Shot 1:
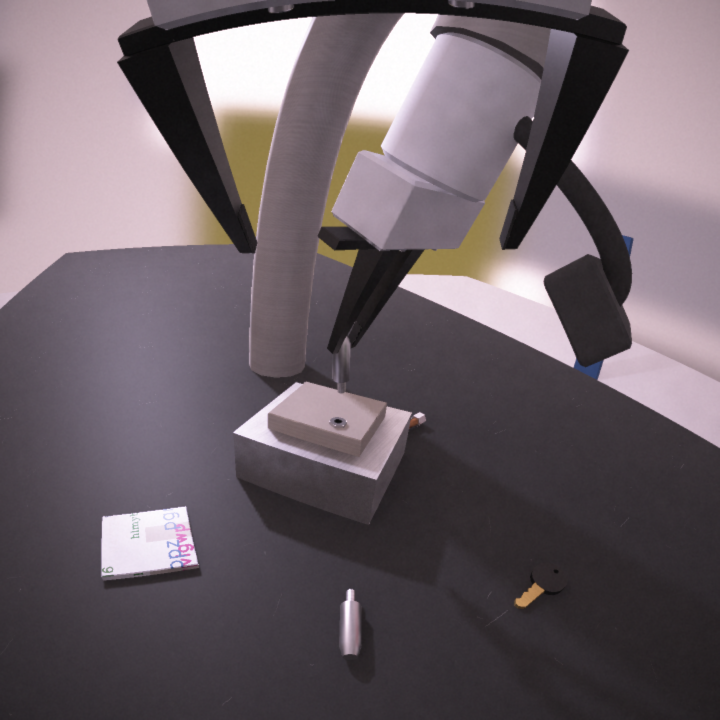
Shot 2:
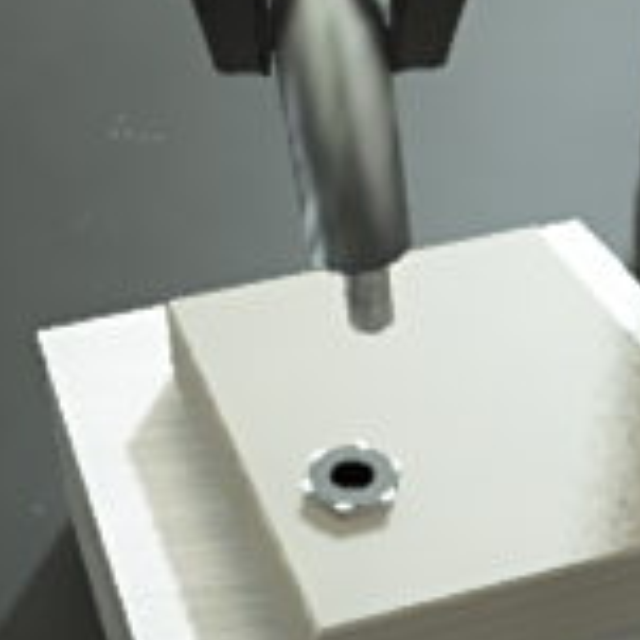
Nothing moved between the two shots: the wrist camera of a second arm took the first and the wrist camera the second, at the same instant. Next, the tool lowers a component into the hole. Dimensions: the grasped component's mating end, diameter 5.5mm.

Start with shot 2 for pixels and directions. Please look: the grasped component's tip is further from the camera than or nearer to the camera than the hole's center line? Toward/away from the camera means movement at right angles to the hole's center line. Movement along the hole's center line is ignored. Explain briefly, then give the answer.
Shot 2: tip at (372, 325), hole at (352, 475)
Shot 1: tip at (341, 392), hole at (338, 421)
Let g be the gap along the axis, d the offset away from shot 2's camera, and s the offset to the right in shot 2
s ≈ 2.4 mm
In shot 2 it looks 17.6 mm out along the axis: 0.75 g + 0.66 d - 0.01 s = 17.6
In shot 1 it looks 0.3 mm across the axis (right is positive): -0.76 d + 0.65 s = 0.3
Solving: g = 22.0 mm, d = 1.7 mm
So: further

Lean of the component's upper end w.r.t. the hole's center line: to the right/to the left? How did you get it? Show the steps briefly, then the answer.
Tip at (372, 325)
30 mm back along its center line: (336, 89)
If it were straight, that would be at (375, 86)
The difference has a component of 39.0 px to the left
At about 9.68 px/mm, that's 39.0 / 9.68 = 4.0 mm
Its upper end leans asin(4.0 / 30) = 8° that way, so its tip points to the right
So: left
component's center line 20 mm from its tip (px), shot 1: (341, 367)
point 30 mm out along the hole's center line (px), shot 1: (341, 383)
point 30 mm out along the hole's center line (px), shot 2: (352, 275)
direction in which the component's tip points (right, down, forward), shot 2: [0.17, 0.76, 0.63]
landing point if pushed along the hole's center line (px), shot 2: (371, 466)
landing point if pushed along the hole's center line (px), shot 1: (338, 419)
